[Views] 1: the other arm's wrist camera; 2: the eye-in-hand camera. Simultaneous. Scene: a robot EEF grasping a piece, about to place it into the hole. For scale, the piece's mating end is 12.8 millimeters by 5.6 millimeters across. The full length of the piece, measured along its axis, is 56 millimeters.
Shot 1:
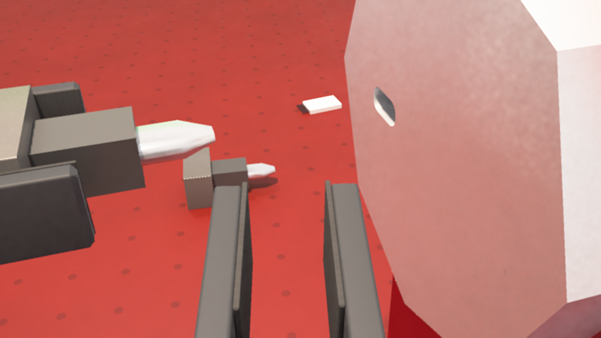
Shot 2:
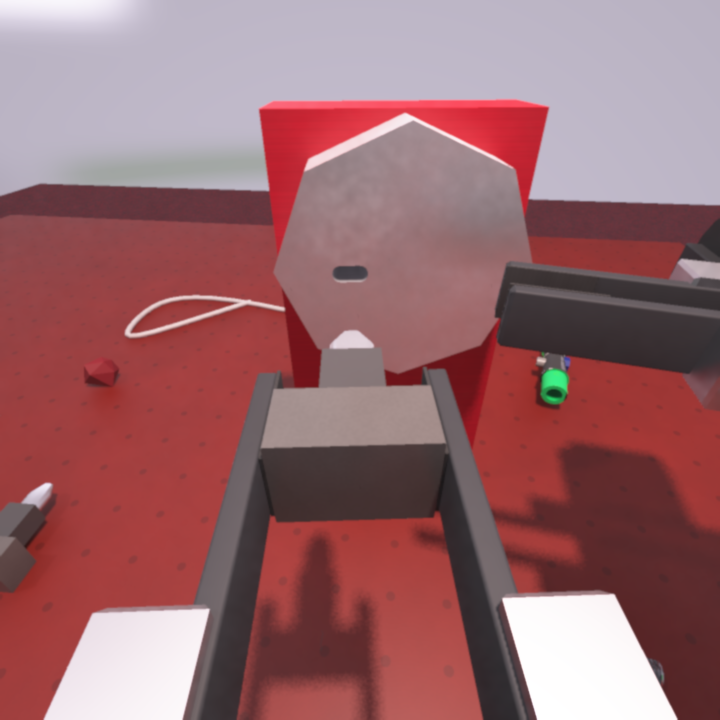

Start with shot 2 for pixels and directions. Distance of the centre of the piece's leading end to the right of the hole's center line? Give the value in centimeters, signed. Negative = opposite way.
0.00
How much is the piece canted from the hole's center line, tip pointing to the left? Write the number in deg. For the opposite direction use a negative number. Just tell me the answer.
0
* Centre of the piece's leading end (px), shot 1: (213, 133)
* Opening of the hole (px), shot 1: (384, 106)
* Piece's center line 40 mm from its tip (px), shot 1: (36, 162)
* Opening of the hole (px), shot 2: (350, 274)
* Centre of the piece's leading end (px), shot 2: (351, 333)
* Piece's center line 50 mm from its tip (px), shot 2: (354, 461)
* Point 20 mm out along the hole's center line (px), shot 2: (350, 297)
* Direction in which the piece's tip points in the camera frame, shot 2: [-0.03, -0.59, 0.81]
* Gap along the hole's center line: 4.41 cm
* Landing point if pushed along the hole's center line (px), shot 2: (350, 274)
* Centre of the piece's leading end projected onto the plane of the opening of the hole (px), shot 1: (384, 106)
